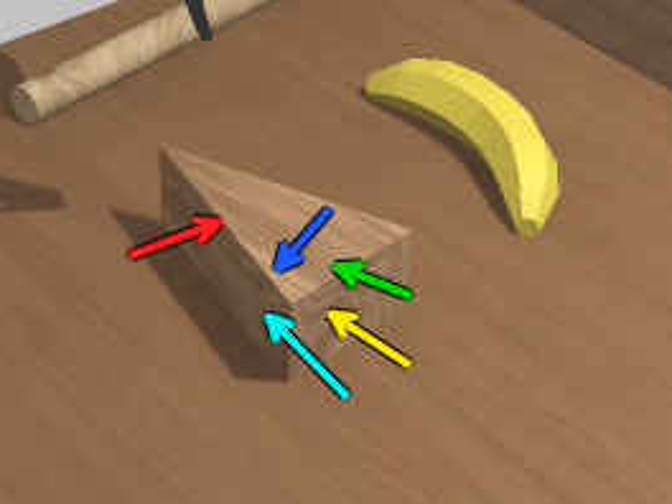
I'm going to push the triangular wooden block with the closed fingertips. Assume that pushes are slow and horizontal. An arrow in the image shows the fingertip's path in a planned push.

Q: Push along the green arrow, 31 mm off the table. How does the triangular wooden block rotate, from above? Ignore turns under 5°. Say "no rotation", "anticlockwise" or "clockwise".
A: no rotation

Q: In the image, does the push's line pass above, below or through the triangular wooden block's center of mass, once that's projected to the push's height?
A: Through it

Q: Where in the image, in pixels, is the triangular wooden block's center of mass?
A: [283, 262]

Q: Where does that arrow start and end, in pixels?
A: From [408, 294] to [337, 267]
